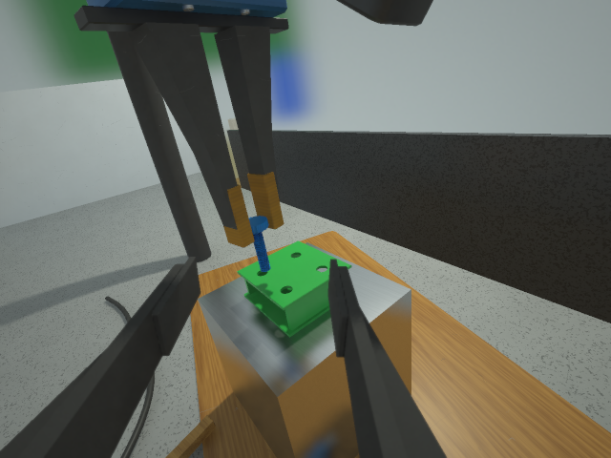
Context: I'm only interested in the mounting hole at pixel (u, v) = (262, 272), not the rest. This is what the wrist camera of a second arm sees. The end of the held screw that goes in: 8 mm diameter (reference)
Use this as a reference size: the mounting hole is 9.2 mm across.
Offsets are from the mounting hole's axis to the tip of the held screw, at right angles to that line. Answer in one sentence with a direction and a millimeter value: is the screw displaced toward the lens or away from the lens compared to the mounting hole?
It is displaced 14 mm toward the lens.

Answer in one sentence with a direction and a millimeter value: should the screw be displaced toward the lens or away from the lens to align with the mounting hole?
It should be displaced 14 mm away from the lens.

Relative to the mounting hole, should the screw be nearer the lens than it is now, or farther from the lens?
Farther

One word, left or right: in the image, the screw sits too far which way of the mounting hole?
right
